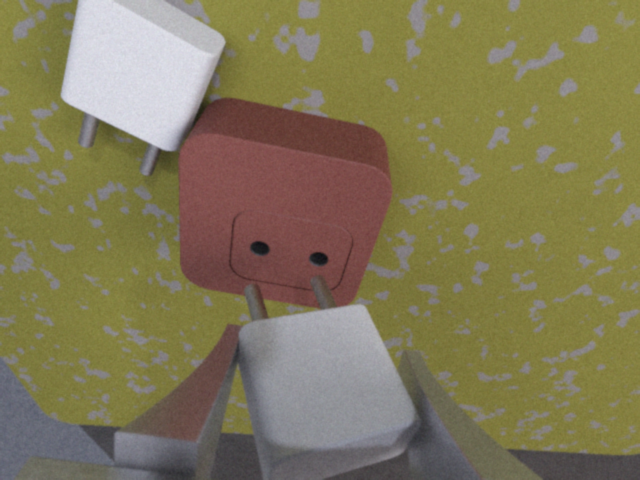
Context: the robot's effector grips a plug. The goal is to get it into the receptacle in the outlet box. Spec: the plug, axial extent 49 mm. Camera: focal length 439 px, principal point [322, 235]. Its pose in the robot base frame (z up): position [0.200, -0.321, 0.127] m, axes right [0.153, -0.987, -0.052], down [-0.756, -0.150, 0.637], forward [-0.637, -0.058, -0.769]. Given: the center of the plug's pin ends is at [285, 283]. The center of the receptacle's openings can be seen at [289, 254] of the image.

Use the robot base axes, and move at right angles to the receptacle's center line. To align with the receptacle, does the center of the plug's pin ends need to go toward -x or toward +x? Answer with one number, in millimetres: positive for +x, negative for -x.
-4.8
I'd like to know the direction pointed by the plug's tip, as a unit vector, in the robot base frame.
[0.03, 0.37, -0.93]
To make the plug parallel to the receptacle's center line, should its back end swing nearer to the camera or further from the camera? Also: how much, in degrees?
Nearer, 1°
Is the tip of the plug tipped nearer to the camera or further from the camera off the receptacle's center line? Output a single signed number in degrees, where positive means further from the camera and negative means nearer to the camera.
-1
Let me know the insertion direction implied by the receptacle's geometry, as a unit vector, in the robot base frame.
[0.00, 0.00, -1.00]
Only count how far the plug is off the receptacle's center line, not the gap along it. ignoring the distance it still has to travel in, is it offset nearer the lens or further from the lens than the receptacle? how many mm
nearer the lens, 4.8 mm
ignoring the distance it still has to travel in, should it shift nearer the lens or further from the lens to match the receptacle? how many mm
further from the lens, 4.8 mm
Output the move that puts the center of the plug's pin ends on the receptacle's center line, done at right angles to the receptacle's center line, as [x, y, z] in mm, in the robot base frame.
[-4.8, 0.2, 0.0]
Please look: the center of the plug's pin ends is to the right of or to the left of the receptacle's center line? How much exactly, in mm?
Right, 0.1 mm
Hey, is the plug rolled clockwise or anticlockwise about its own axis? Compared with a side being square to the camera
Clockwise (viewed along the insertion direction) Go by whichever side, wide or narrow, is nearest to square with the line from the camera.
Clockwise
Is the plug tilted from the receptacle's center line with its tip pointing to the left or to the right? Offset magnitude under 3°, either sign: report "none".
Left
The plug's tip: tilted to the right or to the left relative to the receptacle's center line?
Left
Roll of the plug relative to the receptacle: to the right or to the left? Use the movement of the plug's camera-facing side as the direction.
Left
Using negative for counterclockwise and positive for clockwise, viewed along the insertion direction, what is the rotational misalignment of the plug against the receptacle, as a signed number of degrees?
-2°
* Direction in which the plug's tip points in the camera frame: [-0.32, -0.67, 0.67]
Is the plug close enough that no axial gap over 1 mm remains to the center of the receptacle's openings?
No
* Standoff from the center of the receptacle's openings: 17.5 mm
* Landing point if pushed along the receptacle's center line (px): [291, 242]
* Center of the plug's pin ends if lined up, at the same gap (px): [282, 294]
